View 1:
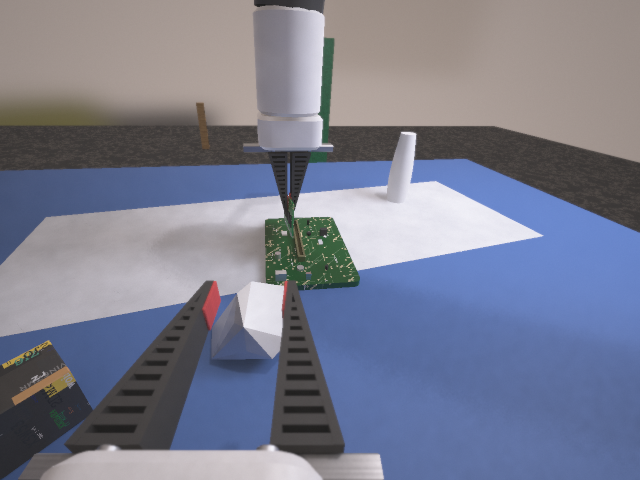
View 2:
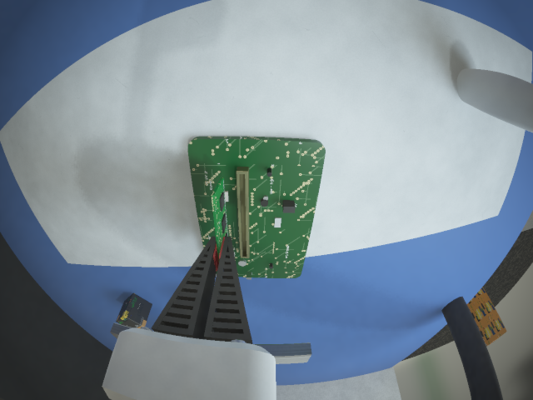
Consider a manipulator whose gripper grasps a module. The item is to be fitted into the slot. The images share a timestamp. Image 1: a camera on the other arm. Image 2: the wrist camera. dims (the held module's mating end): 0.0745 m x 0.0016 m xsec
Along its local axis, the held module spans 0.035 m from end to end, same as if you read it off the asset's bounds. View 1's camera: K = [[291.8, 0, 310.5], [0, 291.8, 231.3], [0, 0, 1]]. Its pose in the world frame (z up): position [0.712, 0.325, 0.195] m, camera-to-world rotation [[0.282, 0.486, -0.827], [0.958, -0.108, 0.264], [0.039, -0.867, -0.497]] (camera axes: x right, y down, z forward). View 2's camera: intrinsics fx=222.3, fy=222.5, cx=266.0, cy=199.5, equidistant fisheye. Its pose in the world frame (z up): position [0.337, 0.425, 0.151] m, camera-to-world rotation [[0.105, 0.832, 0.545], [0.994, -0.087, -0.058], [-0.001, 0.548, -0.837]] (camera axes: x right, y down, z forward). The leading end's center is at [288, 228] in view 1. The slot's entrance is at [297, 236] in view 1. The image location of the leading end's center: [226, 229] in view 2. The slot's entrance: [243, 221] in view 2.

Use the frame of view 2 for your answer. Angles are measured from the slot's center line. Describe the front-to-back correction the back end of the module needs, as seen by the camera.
Leaning away from the camera
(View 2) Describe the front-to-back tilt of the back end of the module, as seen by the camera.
Leaning toward the camera
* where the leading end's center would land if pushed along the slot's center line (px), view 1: [288, 236]
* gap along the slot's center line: 10.3 mm
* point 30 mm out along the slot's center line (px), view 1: [298, 212]
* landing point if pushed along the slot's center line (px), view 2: [228, 220]
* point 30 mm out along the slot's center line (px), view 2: [239, 251]
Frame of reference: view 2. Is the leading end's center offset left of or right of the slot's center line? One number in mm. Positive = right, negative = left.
-10.8
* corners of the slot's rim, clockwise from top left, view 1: [293, 220], [296, 220], [303, 254], [299, 255]
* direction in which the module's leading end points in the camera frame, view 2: [-0.05, -0.35, 0.94]
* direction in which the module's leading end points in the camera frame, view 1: [-0.05, 0.96, 0.29]
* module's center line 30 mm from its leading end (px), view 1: [288, 201]
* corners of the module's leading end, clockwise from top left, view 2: [221, 179], [223, 179], [231, 269], [229, 269]
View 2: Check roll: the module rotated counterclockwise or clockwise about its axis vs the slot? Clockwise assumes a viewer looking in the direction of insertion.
counterclockwise
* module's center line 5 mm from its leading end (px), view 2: [225, 232]
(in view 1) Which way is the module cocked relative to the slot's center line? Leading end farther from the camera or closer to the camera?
closer
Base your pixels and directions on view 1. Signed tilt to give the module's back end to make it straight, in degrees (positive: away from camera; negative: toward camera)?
-13°
